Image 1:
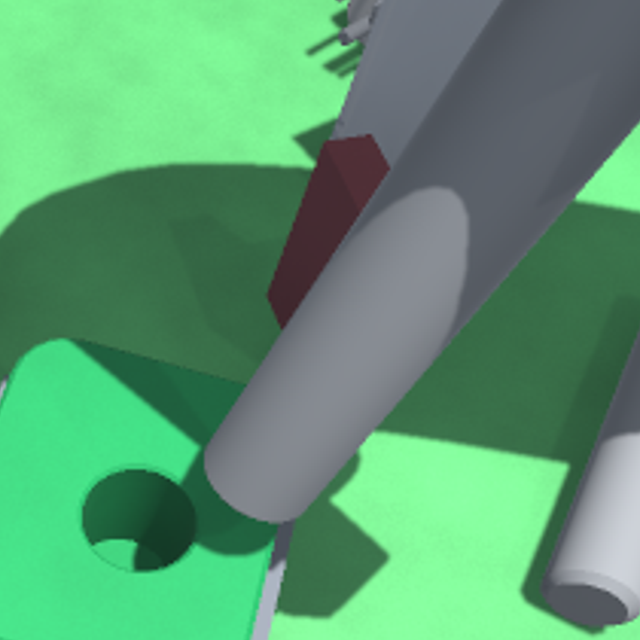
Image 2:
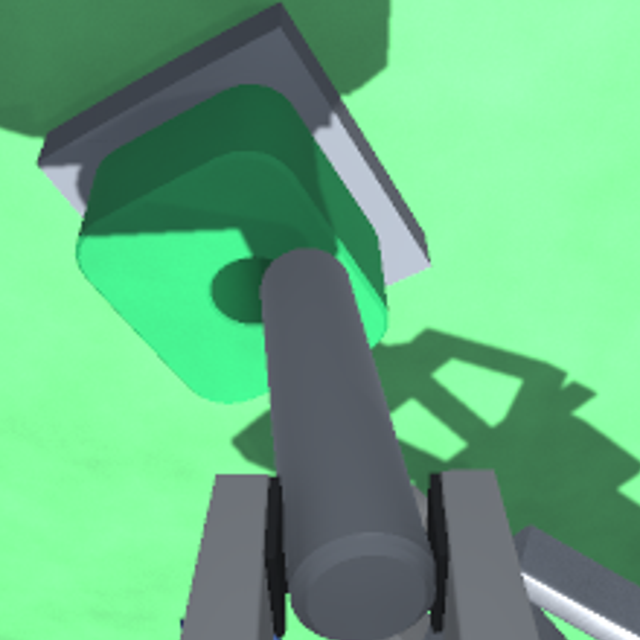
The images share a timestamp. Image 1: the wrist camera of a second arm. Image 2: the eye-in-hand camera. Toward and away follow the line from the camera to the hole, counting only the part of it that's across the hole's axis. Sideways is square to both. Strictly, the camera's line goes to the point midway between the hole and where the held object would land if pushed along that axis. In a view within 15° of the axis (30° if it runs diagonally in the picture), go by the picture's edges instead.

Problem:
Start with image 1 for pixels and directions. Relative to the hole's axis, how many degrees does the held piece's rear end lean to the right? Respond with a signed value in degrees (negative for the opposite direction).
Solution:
+10
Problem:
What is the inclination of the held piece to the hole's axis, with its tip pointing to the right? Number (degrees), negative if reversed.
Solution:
-10
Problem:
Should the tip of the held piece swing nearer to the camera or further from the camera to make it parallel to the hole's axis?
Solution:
Further
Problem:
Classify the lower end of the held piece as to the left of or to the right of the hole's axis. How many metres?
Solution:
0.016 m right
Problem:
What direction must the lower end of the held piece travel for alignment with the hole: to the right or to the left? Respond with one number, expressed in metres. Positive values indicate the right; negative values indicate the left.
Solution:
-0.016
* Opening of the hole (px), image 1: (139, 516)
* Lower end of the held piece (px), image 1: (252, 482)
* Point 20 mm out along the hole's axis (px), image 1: (156, 458)
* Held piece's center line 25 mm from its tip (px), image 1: (330, 379)
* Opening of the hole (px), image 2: (255, 294)
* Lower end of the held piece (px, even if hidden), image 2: (305, 286)
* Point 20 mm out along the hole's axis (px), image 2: (253, 354)
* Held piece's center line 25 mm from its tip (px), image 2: (315, 339)
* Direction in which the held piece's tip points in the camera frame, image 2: [-0.17, -0.41, 0.90]
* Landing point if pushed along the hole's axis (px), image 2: (304, 250)
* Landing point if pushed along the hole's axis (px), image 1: (235, 517)
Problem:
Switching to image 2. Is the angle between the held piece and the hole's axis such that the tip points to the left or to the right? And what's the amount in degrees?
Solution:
3 deg left
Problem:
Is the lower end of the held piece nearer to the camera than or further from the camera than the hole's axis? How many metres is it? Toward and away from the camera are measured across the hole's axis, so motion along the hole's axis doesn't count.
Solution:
0.013 m nearer
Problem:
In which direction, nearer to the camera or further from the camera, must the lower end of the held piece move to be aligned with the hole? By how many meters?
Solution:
0.013 m further
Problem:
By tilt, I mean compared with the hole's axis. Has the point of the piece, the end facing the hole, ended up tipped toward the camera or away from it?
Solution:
Away from it
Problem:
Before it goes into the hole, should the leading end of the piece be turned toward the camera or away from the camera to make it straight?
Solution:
toward
